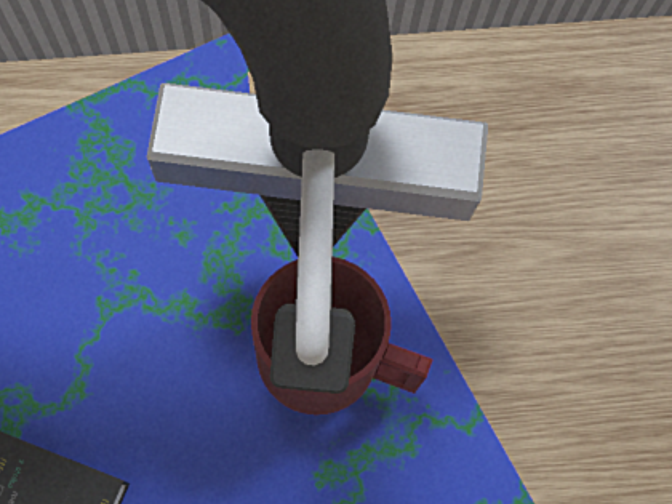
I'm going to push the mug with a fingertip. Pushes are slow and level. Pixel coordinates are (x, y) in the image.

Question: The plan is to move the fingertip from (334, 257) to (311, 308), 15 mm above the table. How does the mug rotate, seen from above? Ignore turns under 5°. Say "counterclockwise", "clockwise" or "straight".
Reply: counterclockwise
